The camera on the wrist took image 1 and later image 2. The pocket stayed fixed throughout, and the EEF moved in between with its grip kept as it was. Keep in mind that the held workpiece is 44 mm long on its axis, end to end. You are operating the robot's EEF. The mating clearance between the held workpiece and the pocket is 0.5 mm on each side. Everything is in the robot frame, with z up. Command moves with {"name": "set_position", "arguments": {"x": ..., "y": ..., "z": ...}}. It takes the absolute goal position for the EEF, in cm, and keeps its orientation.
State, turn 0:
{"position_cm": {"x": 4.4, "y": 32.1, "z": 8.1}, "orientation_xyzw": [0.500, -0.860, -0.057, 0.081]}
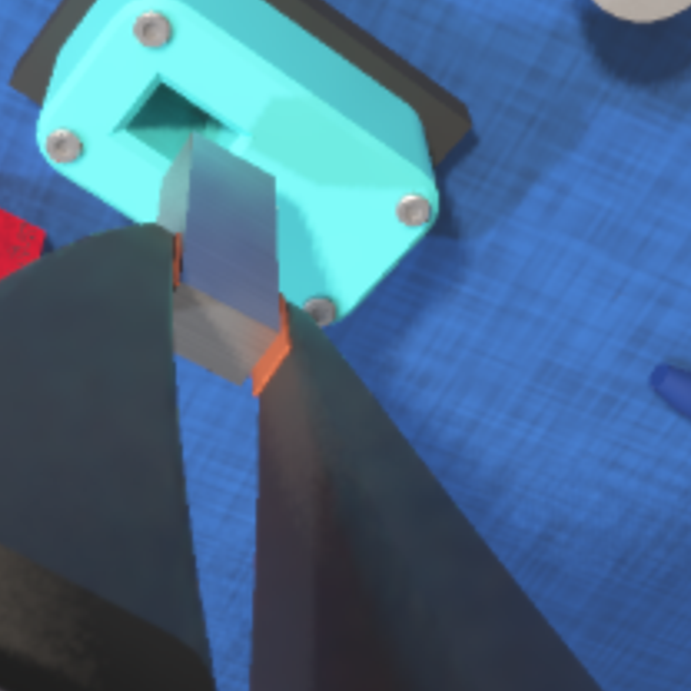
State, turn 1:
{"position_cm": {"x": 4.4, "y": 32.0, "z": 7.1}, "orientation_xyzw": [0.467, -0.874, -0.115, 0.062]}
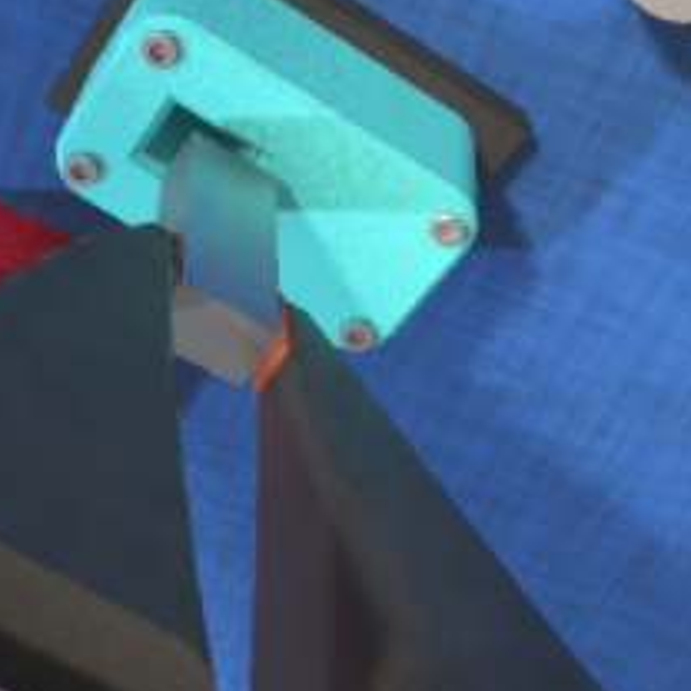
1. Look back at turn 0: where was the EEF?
{"x": 4.4, "y": 32.1, "z": 8.1}

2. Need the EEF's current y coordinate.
32.0
